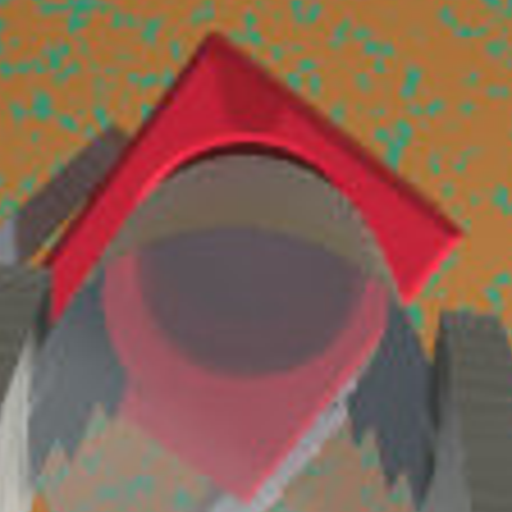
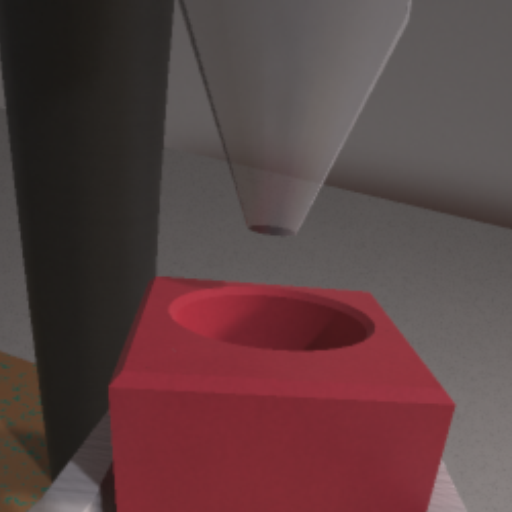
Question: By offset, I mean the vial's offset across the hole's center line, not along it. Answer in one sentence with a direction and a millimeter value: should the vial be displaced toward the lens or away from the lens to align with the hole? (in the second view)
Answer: It should be displaced 2 mm toward the lens.

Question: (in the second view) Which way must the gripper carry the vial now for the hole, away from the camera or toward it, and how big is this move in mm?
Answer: Toward the camera, 2 mm.

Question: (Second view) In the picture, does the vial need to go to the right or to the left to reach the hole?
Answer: It needs to go to the right.

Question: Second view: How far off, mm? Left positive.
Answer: 1 mm
